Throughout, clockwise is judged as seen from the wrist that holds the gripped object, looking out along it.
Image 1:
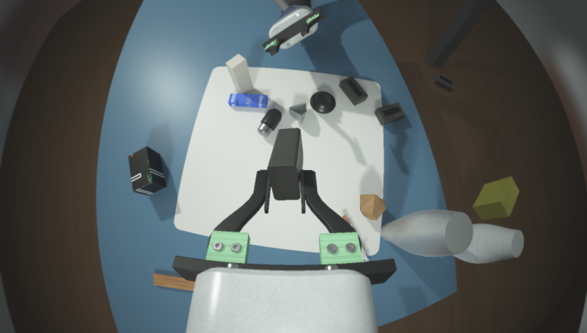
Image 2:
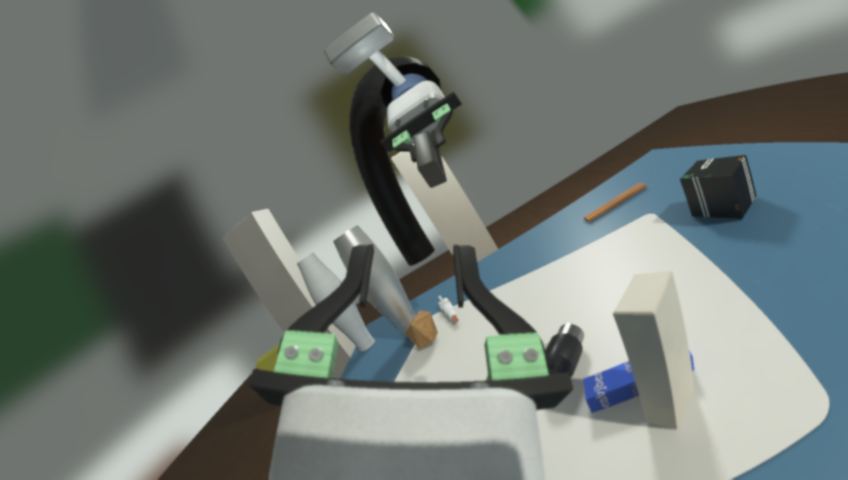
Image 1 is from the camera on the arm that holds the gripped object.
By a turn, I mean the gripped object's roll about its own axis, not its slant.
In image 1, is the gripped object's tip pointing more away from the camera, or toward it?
Away

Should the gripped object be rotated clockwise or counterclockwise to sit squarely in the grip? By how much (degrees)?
7.1° clockwise

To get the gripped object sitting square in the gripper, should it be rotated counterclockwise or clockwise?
Clockwise
